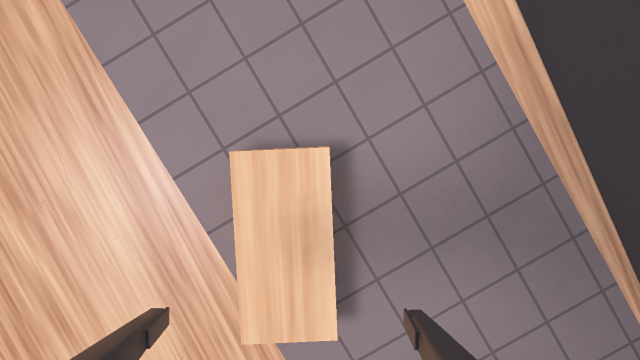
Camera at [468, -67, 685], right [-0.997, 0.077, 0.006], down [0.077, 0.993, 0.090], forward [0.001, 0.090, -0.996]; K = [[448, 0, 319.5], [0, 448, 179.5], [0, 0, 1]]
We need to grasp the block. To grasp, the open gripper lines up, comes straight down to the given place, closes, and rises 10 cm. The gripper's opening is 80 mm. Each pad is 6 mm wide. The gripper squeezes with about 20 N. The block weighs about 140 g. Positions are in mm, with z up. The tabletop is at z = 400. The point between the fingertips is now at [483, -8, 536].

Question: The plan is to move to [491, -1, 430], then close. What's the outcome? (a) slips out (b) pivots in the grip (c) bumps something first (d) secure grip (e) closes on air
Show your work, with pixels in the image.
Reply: Open fingertips: [218, 256] and [356, 257]
Their height above the table: 30 mm
Way in: clear.
The fingers overlap it by 7 mm from their tips.
Width at the pads: 55 mm
Once gripped, the pads press on it head-on.
Weight: about 140 g
Center of mass: [286, 240], 7 mm horizontally from the middle of where it's gripped
The pads can hold that.
Answer: d

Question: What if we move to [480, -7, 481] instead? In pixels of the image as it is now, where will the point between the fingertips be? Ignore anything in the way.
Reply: [302, 270]
